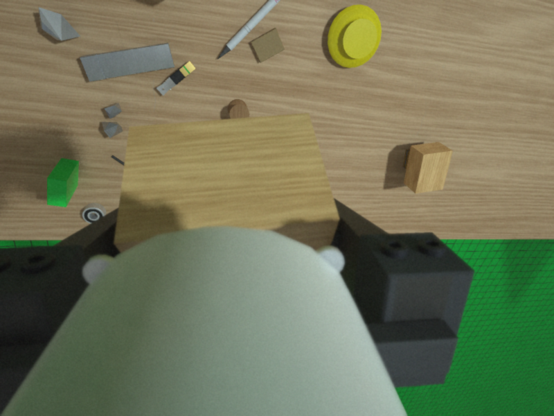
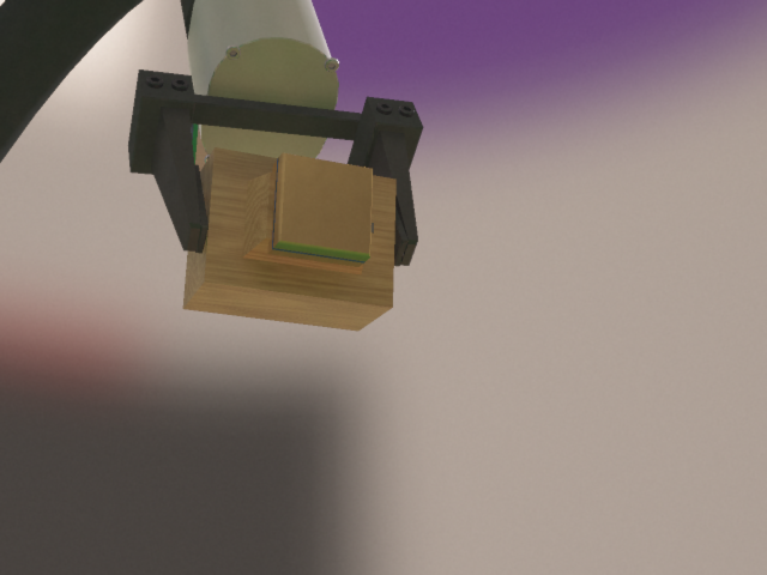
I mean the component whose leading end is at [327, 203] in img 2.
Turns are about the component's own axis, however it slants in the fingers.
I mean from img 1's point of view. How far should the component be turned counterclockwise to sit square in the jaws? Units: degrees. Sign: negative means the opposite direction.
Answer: -4

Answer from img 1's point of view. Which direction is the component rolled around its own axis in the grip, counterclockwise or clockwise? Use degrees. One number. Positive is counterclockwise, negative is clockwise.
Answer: 4
